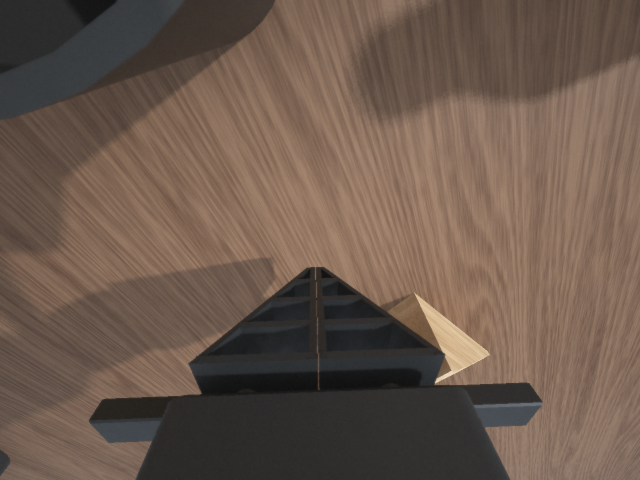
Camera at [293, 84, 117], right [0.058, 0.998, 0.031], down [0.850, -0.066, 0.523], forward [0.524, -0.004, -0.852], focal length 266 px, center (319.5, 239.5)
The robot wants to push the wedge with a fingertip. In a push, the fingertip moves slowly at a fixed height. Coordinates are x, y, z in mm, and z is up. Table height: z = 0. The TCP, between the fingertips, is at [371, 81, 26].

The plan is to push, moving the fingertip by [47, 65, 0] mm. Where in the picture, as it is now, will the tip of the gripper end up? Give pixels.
[441, 340]

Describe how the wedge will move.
It slides, and turns clockwise by about 20° (seen from above).

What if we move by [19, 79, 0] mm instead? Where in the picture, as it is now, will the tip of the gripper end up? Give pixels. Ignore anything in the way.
[481, 300]

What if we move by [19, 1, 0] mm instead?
[319, 310]

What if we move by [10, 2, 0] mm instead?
[322, 296]

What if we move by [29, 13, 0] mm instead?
[345, 323]

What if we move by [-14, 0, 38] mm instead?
[315, 326]
